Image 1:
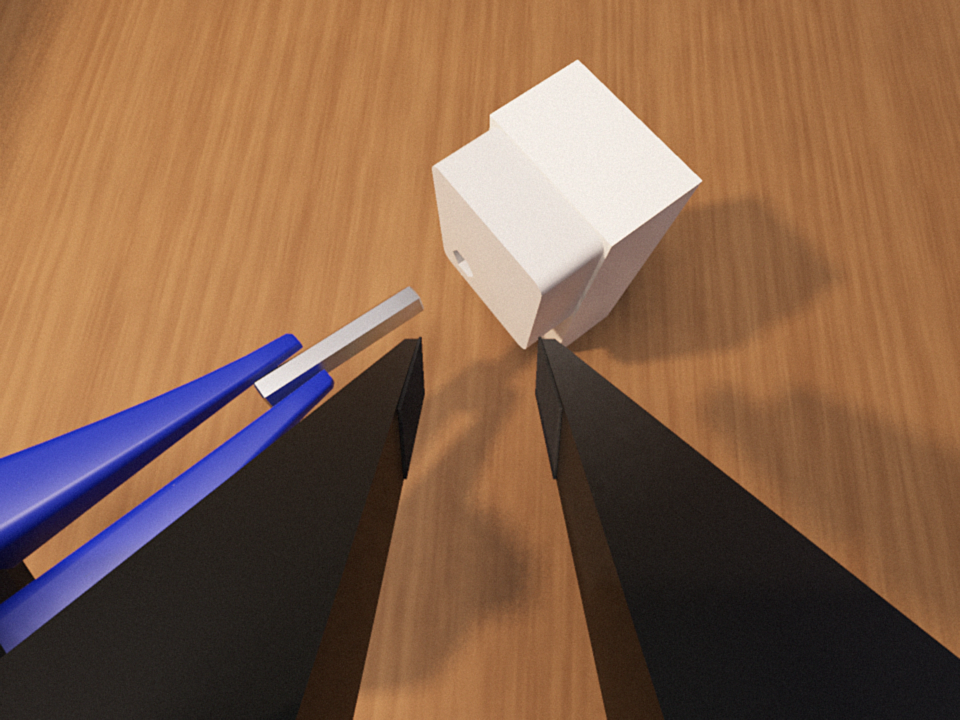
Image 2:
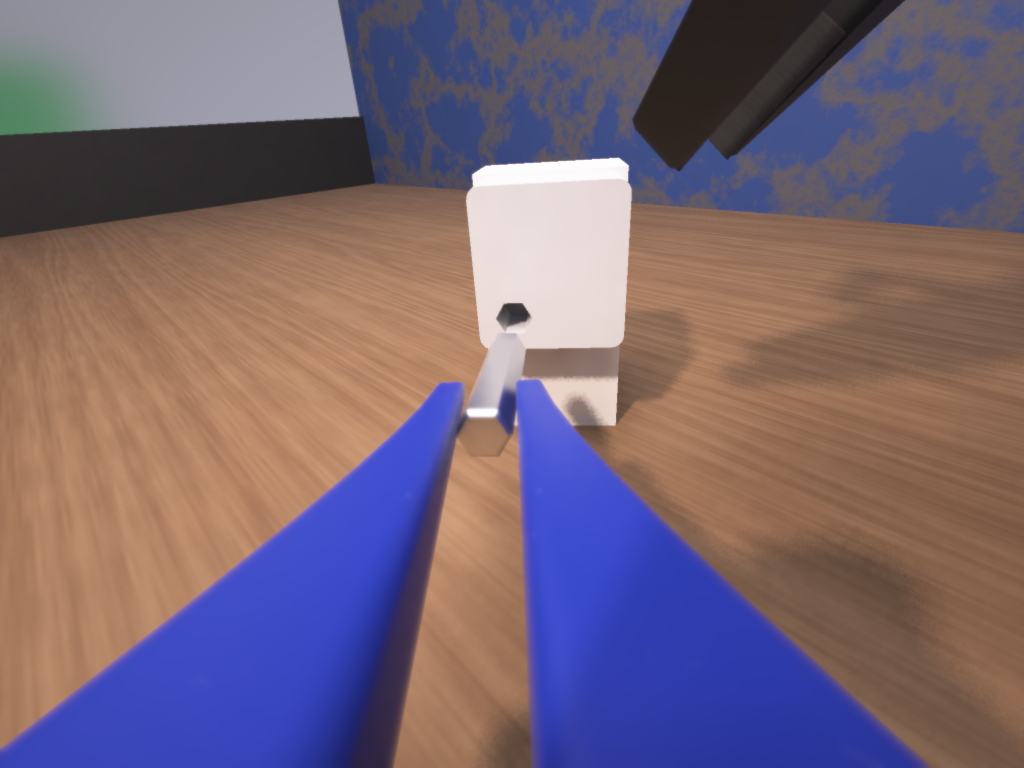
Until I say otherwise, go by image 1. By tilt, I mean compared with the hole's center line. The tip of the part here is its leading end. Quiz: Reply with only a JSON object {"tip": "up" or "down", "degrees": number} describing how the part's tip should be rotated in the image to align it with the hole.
{"tip": "up", "degrees": 2}
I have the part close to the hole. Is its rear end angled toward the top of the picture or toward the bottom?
Top
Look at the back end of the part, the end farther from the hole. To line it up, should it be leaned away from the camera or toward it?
Away
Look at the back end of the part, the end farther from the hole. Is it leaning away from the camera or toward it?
Toward it
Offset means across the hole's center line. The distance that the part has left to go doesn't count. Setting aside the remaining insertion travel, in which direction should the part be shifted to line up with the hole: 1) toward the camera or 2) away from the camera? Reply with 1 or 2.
1
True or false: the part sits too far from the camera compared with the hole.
True
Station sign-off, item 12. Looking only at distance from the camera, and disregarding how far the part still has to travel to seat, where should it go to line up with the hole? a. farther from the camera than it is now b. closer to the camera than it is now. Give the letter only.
b
